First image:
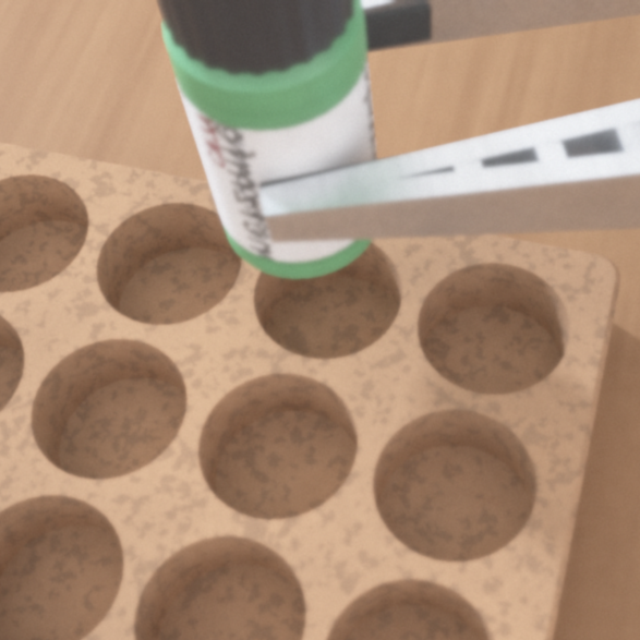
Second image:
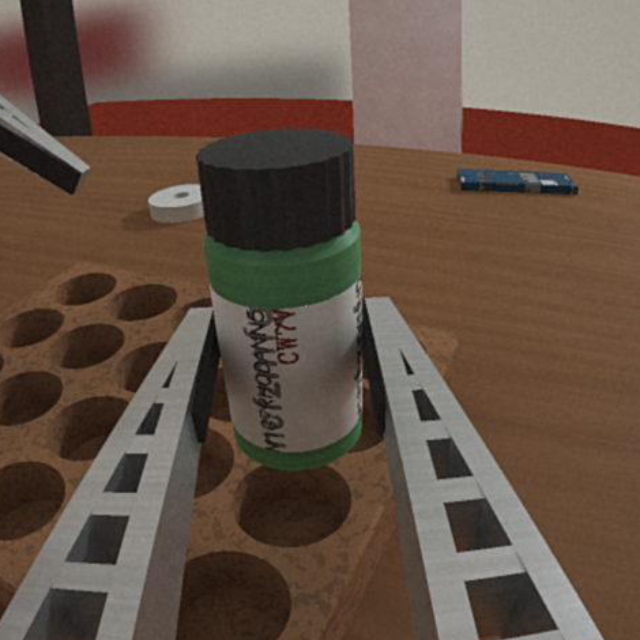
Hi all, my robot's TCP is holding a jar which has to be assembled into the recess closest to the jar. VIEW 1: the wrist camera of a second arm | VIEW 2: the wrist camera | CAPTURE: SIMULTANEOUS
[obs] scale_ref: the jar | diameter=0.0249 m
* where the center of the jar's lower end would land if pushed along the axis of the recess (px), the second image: x=303, y=494
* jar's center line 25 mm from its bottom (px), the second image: x=289, y=325
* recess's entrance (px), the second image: x=291, y=499
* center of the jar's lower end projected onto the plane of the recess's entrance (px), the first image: x=316, y=282
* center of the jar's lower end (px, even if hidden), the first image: x=304, y=219
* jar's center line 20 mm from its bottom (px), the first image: x=287, y=136
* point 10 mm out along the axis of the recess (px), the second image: x=287, y=468
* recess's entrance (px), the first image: x=327, y=293
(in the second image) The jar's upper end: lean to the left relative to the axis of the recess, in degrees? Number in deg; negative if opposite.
0
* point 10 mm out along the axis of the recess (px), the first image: x=321, y=261
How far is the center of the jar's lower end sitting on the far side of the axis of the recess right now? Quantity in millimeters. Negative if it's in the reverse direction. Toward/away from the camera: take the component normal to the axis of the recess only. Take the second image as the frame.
+1
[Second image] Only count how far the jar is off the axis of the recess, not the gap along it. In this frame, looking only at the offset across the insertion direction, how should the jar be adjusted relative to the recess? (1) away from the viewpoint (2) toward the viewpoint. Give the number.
2
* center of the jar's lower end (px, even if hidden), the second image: x=298, y=432
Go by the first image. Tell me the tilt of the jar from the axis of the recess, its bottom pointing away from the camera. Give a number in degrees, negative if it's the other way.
0
